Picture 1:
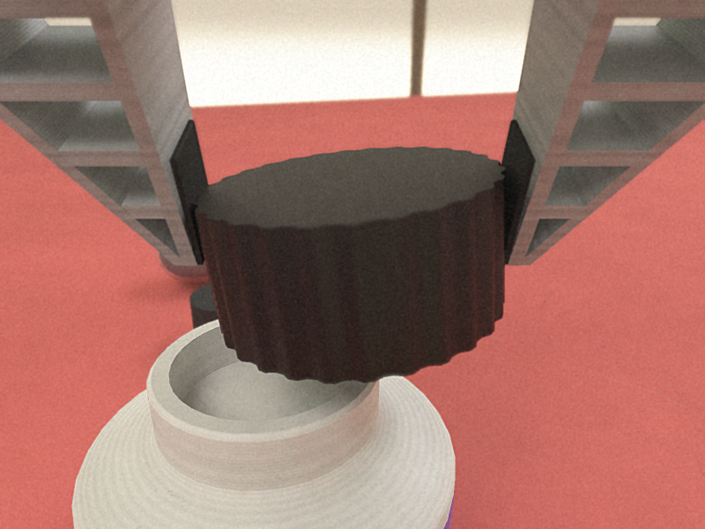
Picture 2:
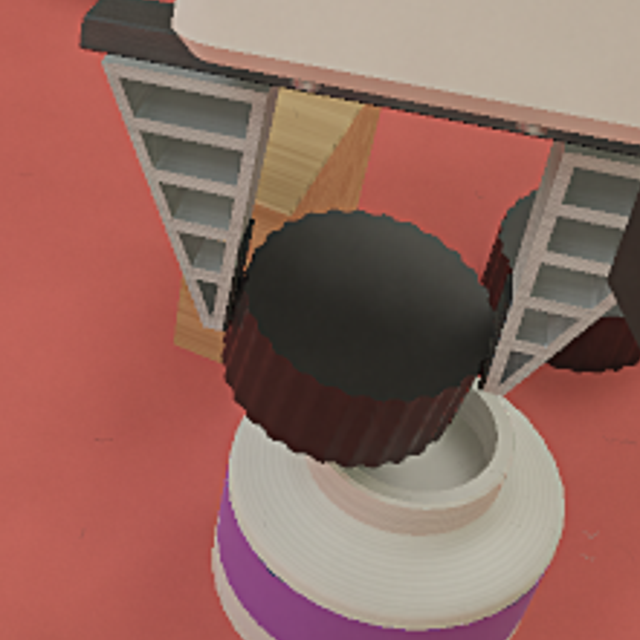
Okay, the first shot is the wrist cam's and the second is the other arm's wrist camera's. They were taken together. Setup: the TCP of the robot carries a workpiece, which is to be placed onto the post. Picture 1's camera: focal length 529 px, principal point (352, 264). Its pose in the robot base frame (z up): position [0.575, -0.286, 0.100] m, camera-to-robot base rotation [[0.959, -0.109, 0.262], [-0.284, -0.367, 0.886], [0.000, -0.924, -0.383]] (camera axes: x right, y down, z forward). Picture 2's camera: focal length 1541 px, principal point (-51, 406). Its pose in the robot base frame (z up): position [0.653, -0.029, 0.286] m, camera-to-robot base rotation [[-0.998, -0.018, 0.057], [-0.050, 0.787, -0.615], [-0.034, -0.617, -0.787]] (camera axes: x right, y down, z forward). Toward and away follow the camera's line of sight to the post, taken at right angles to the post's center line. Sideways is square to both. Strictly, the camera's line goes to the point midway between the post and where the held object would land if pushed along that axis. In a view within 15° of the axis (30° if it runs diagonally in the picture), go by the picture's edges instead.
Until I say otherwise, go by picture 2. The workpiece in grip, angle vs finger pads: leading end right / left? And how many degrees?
6° left
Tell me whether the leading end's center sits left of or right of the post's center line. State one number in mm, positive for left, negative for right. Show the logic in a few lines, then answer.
Leading end at (338, 370), post at (413, 424)
Gap along the axis ≈ 10.7 mm
Pushed straight on, it lands at (329, 405)
Its miss has a component of 85.5 px left
Scale that way ≈ 5.44 px/mm
Offset = 85.5 / 5.44 = 15.7 mm
Final answer: +15.7
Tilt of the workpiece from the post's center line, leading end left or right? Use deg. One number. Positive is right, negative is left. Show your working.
Leading end at (338, 370)
20 mm back along its center line: (369, 301)
If it were straight, that would be at (357, 298)
The difference has a component of 12.0 px right
At about 5.86 px/mm, that's 12.0 / 5.86 = 2.0 mm
Its top leans asin(2.0 / 20) = 6° that way, so its leading end points left
Final answer: -6
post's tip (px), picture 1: (266, 359)
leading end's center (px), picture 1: (361, 301)
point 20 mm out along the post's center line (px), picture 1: (258, 247)
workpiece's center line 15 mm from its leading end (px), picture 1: (351, 211)
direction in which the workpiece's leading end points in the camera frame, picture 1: [0.10, 0.92, 0.38]
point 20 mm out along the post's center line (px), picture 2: (435, 357)
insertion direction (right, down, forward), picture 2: [0.03, 0.62, 0.79]
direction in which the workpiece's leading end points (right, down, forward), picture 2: [-0.06, 0.59, 0.81]
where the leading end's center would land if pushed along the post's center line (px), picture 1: (360, 359)
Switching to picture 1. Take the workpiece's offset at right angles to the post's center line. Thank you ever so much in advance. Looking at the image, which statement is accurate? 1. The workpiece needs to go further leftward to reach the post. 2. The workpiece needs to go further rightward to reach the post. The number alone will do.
1
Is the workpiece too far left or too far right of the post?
right
